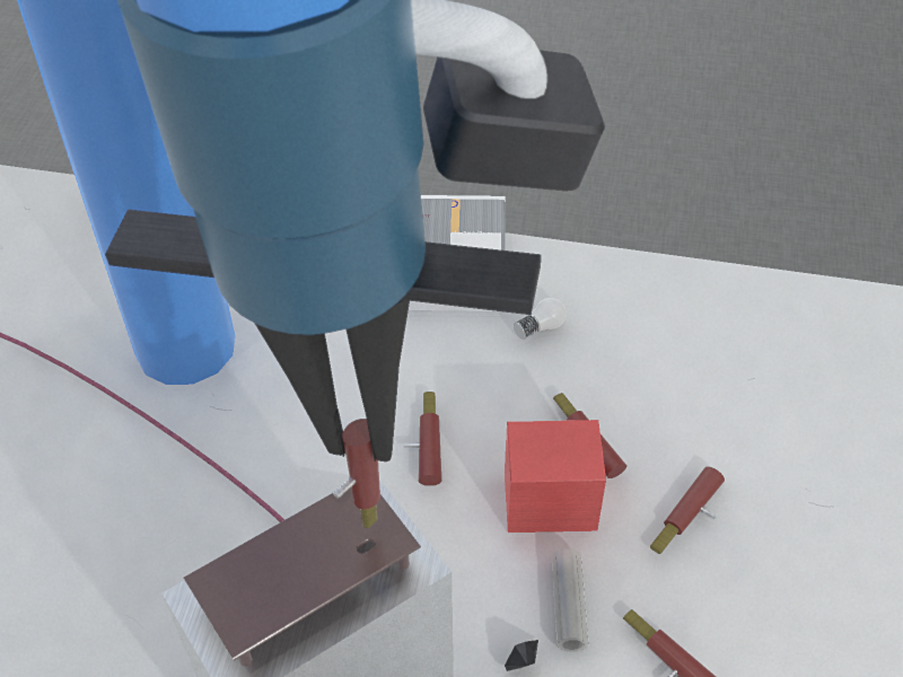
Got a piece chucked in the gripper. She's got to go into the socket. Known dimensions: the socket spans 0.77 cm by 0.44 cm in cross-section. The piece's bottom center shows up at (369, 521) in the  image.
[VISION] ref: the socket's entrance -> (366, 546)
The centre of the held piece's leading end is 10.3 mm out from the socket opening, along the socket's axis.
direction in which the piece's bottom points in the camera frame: [0.01, 0.65, 0.76]
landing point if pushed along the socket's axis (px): (371, 535)
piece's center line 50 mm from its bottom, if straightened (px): (361, 449)
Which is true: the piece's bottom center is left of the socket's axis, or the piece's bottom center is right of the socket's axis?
right
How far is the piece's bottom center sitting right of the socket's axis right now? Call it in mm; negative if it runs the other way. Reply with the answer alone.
2.7
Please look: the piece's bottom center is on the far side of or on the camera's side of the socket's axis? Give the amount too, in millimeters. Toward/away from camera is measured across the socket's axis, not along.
far side, 4.8 mm
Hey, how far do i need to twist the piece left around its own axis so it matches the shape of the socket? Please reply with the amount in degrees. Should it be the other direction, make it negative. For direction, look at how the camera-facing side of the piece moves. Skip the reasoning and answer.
14.4
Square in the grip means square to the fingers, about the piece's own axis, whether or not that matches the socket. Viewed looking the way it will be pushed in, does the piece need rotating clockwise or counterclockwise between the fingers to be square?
counterclockwise
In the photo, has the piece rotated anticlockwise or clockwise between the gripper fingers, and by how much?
It has rotated 29.8° clockwise between the fingers.
